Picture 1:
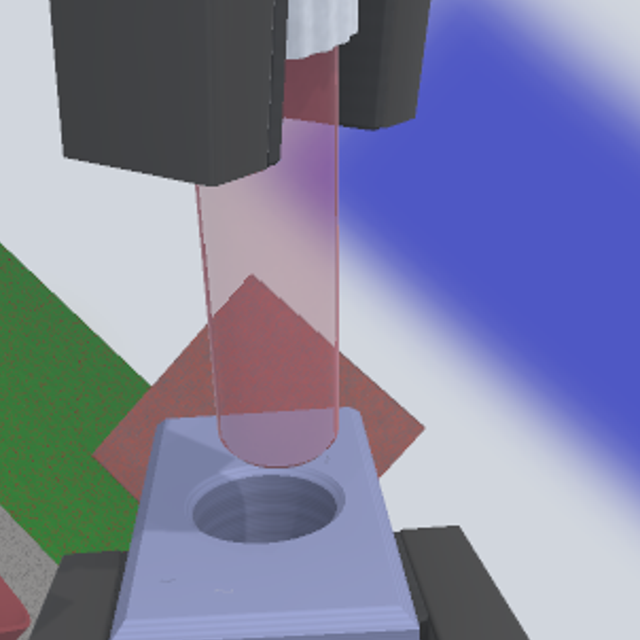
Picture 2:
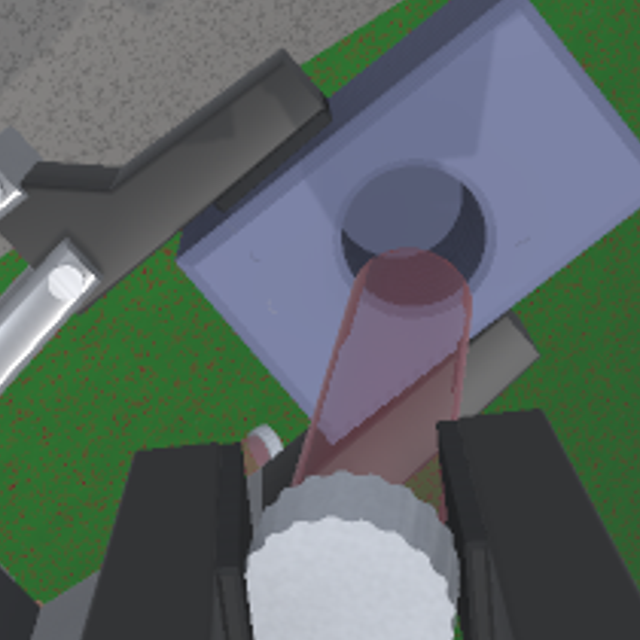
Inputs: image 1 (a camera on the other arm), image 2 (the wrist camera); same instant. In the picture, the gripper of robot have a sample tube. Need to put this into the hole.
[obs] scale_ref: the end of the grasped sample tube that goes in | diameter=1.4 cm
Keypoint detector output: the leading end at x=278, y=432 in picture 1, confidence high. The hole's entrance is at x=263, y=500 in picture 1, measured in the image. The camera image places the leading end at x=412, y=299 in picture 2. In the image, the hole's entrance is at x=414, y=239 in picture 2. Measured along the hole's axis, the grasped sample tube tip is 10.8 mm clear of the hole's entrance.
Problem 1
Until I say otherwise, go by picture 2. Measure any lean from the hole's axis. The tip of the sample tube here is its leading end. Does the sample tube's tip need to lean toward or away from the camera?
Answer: It needs to lean away from the camera.
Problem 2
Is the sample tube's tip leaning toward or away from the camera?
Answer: It's leaning toward the camera.
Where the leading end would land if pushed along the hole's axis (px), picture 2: x=403, y=272
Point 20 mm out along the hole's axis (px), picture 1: x=251, y=348
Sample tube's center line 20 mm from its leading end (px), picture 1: x=271, y=285
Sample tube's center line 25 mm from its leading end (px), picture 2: x=386, y=418
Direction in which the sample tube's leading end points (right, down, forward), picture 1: [0.07, 0.83, 0.55]
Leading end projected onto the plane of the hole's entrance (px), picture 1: x=284, y=514
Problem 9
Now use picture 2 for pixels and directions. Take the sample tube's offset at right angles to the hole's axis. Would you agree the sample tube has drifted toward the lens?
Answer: No
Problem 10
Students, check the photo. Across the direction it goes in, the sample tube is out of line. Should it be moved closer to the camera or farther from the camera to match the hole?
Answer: Closer
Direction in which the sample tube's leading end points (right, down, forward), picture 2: [0.17, -0.34, 0.92]
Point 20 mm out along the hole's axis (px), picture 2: x=433, y=287
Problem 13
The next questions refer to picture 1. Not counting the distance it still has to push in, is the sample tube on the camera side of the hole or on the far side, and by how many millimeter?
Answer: On the camera side, 3.7 mm.
